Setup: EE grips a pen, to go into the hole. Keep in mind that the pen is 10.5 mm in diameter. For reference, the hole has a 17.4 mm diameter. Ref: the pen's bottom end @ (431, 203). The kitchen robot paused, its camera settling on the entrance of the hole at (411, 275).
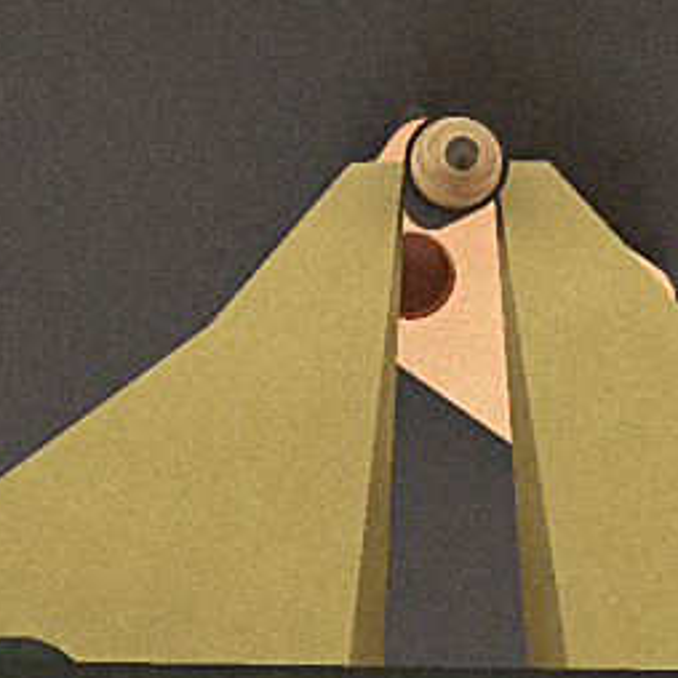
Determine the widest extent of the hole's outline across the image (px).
89 px

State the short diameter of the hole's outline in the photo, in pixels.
89 px

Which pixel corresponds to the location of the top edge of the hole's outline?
(411, 230)

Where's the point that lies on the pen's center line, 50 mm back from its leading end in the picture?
(438, 191)

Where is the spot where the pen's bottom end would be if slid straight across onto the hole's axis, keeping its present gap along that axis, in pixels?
(411, 276)

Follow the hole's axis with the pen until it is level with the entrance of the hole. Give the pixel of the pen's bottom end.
(430, 204)

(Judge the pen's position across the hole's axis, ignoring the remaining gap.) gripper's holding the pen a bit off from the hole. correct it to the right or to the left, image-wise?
to the left

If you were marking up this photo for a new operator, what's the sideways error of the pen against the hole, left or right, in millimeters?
Right, 3.7 mm

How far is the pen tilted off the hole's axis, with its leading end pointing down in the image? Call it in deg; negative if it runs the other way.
0.0

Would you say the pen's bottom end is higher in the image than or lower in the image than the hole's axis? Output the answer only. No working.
Higher

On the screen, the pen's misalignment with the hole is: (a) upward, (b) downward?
(a) upward
